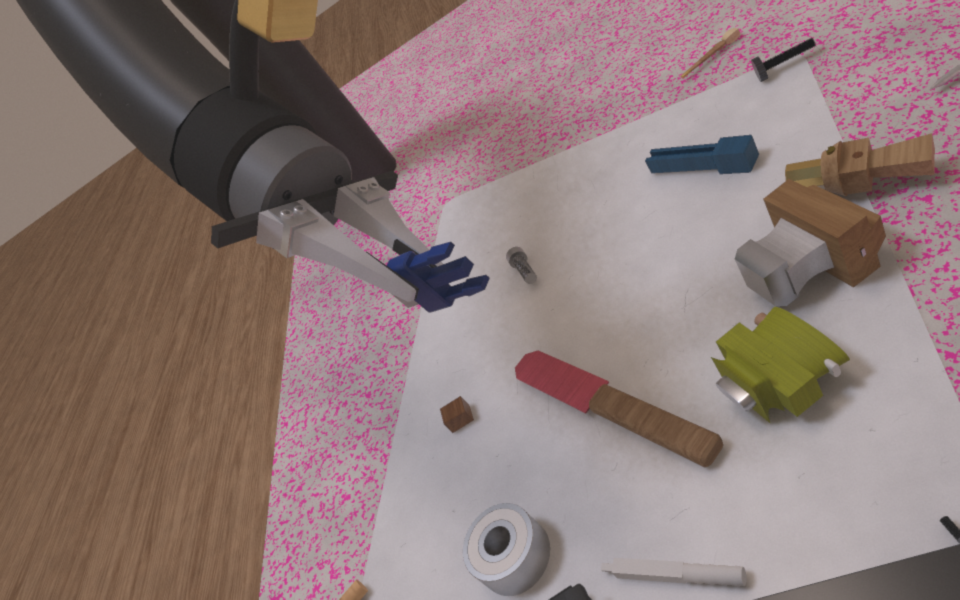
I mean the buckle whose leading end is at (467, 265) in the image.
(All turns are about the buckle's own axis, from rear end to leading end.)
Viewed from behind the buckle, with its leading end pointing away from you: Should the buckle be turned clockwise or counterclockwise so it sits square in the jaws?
counterclockwise

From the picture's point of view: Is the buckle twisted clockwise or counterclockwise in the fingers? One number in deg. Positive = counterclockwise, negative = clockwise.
31

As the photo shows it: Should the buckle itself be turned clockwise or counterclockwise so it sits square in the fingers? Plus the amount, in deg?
clockwise, 31°
